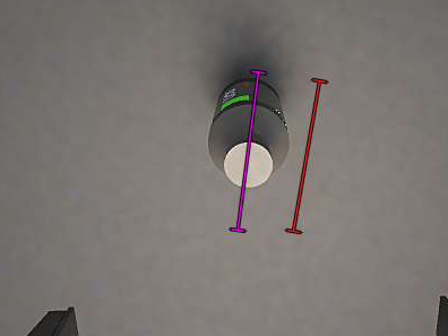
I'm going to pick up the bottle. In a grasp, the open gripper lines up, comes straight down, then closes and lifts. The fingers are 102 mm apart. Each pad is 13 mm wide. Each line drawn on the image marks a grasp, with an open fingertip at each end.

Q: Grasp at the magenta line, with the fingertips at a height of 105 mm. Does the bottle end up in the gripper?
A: Yes
